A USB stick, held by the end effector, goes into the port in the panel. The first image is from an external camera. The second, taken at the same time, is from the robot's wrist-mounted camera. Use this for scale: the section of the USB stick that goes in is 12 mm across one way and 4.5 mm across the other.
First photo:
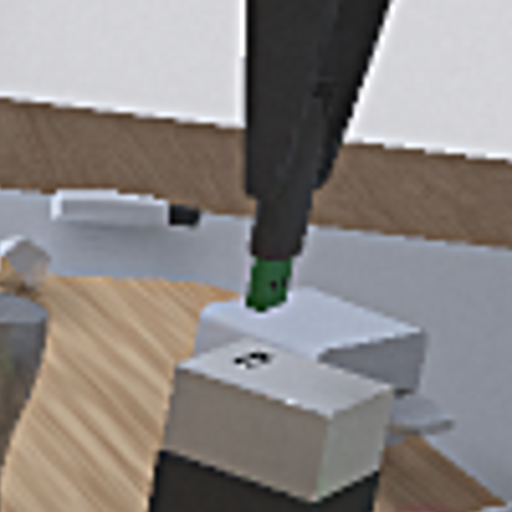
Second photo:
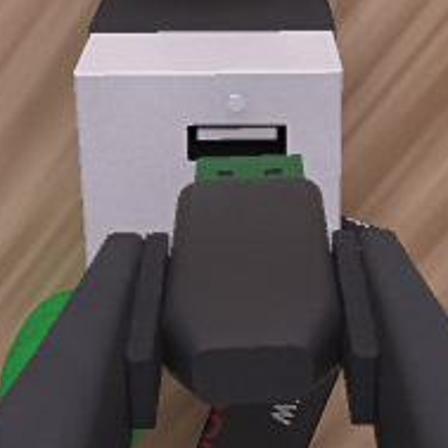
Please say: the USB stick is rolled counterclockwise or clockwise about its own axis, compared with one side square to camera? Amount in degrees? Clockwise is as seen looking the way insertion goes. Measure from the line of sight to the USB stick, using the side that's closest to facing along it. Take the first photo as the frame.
Hard to tell from this view: somewhere between 29 deg clockwise and 15 deg counterclockwise. I'd look again from closer, or from another side.

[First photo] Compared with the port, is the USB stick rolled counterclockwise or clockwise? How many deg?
2 deg counterclockwise

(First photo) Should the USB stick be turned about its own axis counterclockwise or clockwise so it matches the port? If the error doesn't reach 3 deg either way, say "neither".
neither

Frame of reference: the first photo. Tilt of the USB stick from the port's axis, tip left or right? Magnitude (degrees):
0 deg

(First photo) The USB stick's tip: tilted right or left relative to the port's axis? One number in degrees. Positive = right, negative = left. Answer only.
0

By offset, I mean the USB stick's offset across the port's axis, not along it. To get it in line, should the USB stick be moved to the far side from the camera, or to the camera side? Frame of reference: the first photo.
To the camera side, 1.6 mm.

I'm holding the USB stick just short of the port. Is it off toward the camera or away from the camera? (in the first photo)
It's off away from the camera.
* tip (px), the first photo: [265, 305]
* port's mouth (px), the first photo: [253, 359]
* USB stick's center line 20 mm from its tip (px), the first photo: [281, 219]
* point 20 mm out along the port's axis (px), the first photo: [269, 274]
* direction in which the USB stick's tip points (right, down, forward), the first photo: [-0.14, 0.95, 0.29]
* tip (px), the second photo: [249, 174]
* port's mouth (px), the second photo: [236, 142]
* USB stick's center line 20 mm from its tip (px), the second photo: [250, 242]
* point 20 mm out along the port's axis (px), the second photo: [236, 201]
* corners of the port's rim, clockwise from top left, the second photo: [186, 125], [286, 123], [286, 160], [187, 161]
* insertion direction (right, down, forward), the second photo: [-0.03, -0.38, 0.93]
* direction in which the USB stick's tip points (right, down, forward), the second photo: [-0.03, -0.38, 0.93]
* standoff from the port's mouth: 12.3 mm
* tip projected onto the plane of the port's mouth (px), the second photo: [249, 140]
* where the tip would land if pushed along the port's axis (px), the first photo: [255, 357]
